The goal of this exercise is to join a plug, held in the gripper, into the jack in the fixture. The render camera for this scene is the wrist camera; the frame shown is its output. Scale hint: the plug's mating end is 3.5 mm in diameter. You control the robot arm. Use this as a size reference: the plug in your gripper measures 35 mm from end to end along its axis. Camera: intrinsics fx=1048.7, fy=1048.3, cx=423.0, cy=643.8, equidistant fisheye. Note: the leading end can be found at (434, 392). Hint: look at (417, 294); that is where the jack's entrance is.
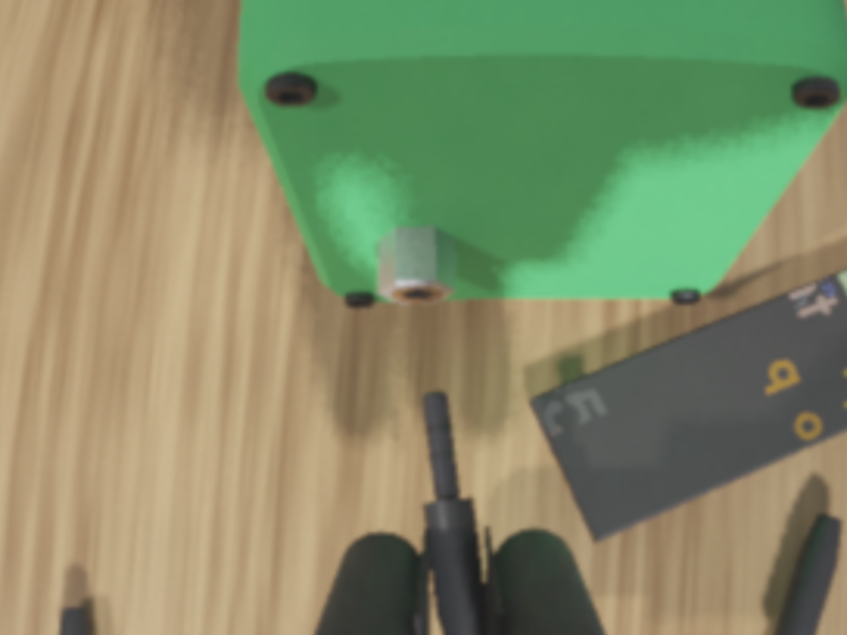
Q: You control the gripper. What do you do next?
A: Tilt the plug's back end 6° left and 4° to the near side, pivoting on its leading end. Shift the plug 1.8 mm left and 4.7 mm to the near side. Then push it straight in.
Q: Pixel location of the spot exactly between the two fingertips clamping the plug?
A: (458, 596)
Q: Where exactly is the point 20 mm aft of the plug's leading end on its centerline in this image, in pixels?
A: (454, 547)
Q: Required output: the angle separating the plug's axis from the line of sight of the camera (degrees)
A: 81
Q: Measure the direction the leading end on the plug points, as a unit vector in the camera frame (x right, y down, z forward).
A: [-0.13, -0.99, -0.07]
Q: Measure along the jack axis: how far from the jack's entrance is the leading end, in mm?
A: 11.8 mm
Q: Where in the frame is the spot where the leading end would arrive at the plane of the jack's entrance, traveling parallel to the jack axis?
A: (432, 305)
